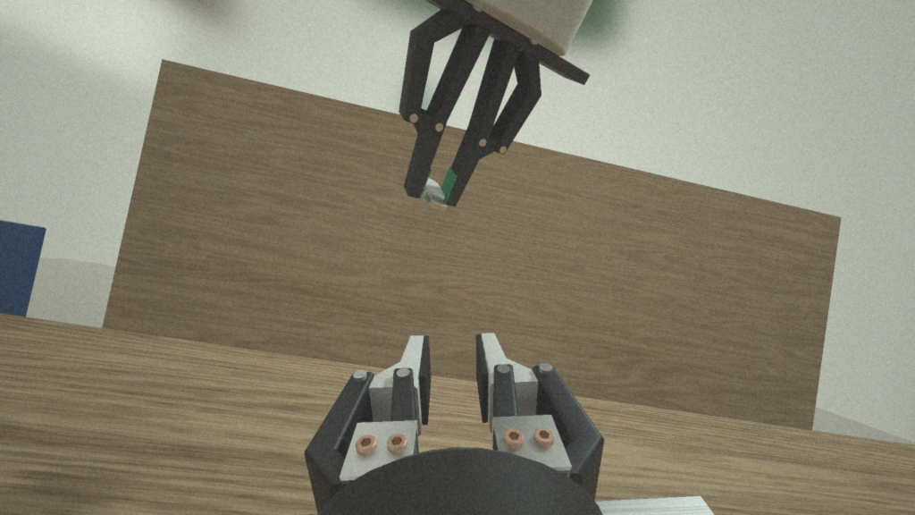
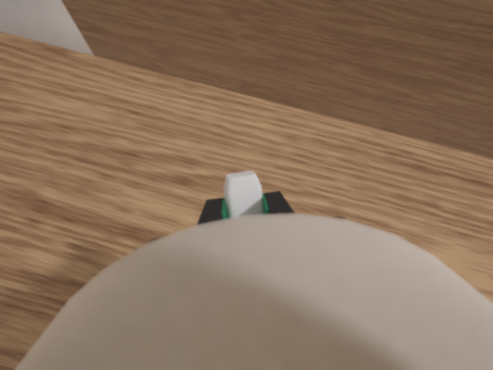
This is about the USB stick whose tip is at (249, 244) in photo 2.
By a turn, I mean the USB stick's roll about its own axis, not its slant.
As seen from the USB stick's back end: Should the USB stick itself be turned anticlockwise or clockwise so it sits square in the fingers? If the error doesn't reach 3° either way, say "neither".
clockwise

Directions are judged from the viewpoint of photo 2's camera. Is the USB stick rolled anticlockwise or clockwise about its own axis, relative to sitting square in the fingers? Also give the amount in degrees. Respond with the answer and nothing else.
10° anticlockwise

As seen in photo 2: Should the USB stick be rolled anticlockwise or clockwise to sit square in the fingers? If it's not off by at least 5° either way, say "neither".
clockwise

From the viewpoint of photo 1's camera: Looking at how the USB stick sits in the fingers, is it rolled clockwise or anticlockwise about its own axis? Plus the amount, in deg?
10° clockwise

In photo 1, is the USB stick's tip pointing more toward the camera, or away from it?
toward
